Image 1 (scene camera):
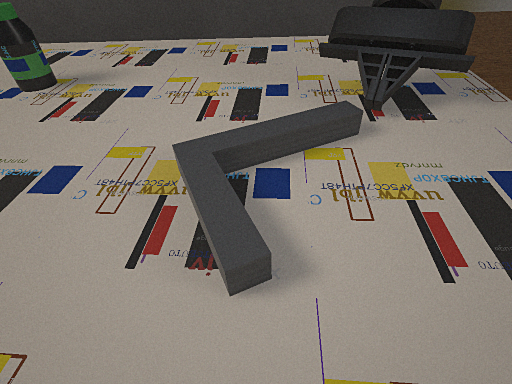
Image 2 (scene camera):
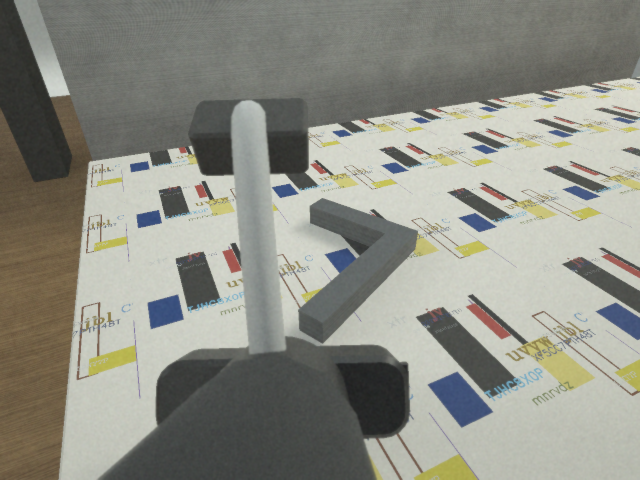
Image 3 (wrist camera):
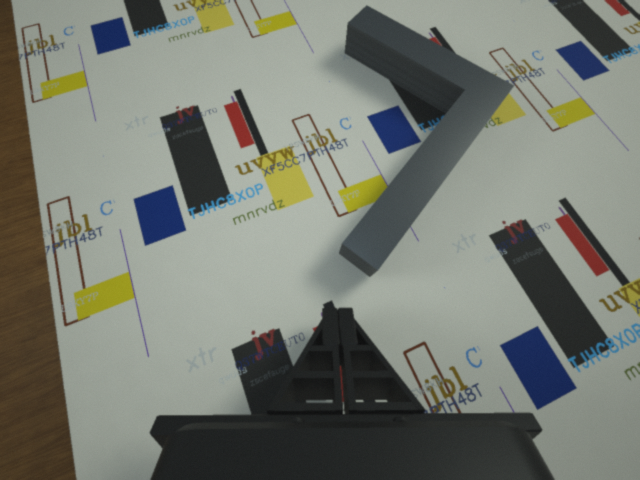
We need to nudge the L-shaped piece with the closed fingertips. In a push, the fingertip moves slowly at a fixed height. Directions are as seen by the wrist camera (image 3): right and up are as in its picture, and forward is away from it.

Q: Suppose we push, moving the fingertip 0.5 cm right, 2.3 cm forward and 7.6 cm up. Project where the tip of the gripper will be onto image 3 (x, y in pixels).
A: [342, 181]

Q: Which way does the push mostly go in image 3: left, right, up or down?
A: up

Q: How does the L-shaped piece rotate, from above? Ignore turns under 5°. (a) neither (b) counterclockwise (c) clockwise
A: c
